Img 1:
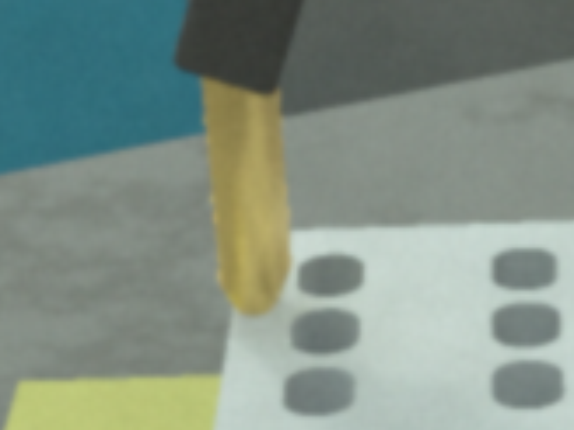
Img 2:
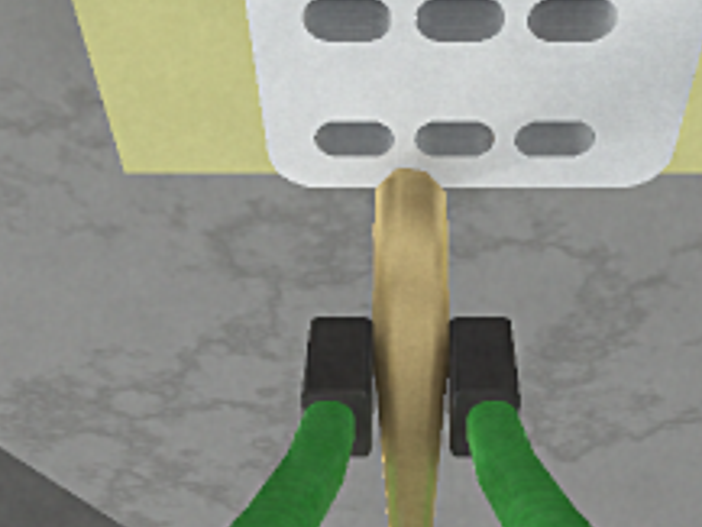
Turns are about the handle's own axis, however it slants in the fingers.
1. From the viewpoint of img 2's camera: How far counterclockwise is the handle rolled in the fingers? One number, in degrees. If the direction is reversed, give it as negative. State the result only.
-14

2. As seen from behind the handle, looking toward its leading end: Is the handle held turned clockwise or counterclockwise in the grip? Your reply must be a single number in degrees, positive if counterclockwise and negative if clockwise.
-14
